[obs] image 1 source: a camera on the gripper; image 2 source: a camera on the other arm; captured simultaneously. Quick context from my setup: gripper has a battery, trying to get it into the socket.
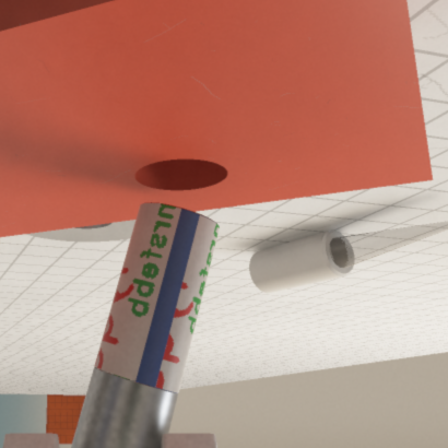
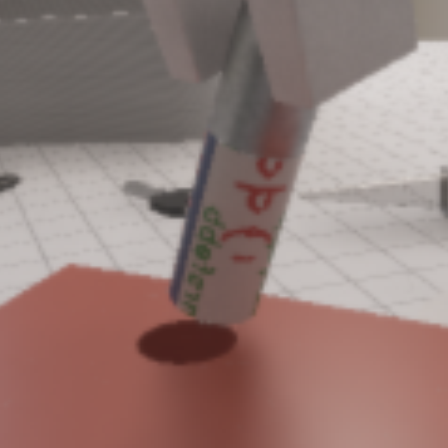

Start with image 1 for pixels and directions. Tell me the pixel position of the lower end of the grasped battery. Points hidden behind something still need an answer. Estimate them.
(179, 214)

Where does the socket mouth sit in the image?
(181, 175)

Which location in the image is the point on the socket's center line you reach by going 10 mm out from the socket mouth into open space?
(183, 233)

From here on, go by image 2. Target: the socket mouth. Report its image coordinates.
(186, 340)

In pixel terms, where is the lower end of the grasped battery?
(212, 299)

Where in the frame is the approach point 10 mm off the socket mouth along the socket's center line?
(182, 281)

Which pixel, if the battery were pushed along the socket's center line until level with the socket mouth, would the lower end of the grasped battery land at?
(214, 330)

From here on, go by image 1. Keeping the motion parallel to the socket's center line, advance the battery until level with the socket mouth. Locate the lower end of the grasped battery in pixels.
(178, 186)

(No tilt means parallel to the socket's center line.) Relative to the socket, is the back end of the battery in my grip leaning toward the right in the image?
No

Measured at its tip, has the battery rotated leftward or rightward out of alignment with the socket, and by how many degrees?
Rightward, 17°

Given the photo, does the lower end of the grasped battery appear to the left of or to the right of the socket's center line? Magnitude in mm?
0 mm

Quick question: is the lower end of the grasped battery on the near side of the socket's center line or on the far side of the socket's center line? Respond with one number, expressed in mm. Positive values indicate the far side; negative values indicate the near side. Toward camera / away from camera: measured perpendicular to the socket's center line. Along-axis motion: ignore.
5

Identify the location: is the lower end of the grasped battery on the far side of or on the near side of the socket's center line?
far side

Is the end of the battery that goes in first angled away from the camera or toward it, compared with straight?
toward

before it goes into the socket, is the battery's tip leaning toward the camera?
yes
